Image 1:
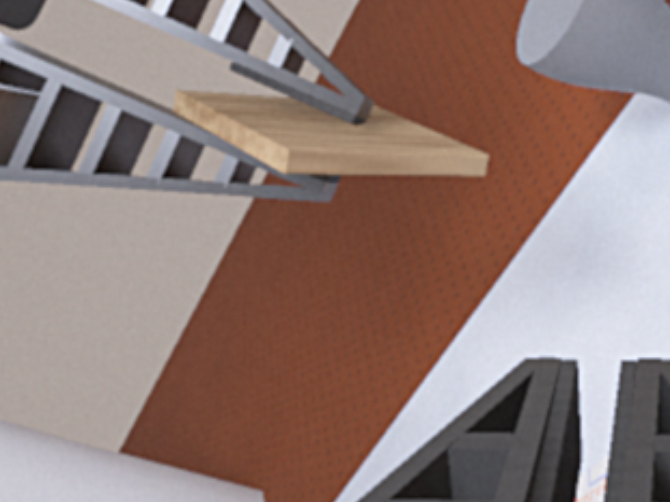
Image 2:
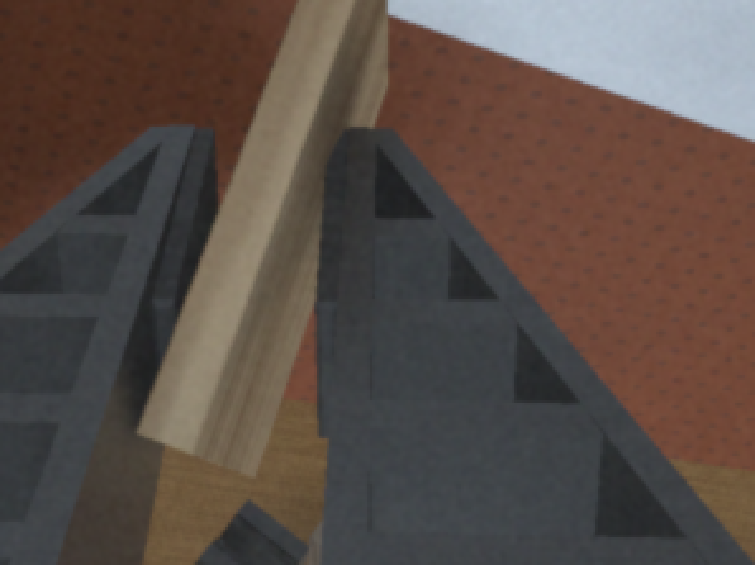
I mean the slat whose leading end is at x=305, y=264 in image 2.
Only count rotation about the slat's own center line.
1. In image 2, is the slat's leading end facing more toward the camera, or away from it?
Away

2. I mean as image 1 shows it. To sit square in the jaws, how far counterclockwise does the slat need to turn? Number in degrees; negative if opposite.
-18

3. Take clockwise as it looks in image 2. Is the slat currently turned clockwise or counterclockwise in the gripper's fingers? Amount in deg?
18° clockwise

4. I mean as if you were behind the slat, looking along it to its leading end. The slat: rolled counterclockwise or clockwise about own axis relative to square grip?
Clockwise

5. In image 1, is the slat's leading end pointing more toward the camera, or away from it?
Toward
